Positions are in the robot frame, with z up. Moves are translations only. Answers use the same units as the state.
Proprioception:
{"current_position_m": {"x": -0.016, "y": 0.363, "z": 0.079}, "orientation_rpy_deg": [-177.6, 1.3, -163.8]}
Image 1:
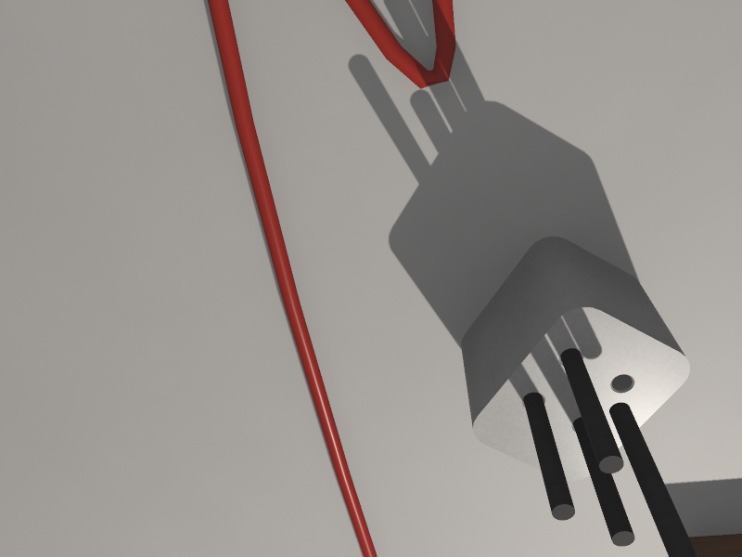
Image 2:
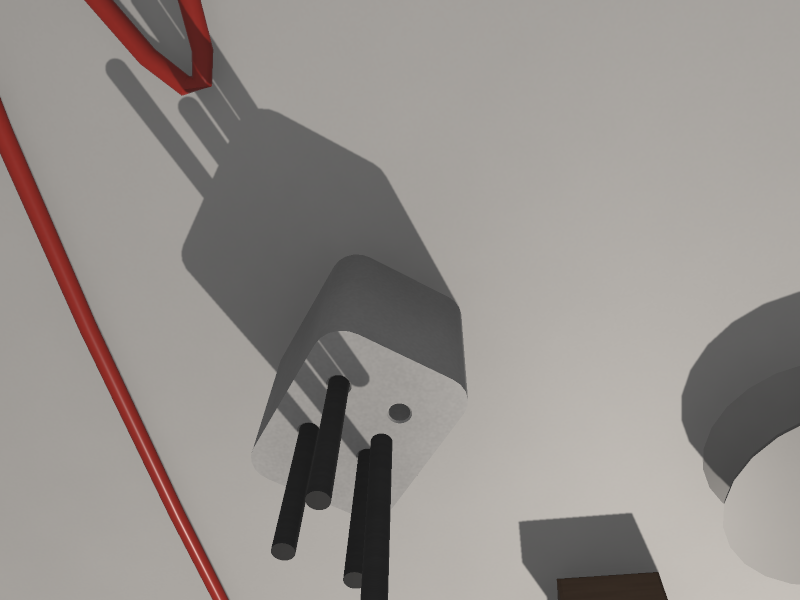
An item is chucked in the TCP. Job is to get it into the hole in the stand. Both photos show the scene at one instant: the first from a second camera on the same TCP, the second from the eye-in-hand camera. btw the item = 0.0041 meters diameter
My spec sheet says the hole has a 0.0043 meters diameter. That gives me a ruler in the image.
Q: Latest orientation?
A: [-177.6, 1.3, -163.8]
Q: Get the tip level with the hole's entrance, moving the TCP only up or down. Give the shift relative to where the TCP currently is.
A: {"x": 0.000, "y": 0.000, "z": -0.009}
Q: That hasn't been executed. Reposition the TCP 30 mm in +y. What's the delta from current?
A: {"x": 0.000, "y": 0.030, "z": 0.000}
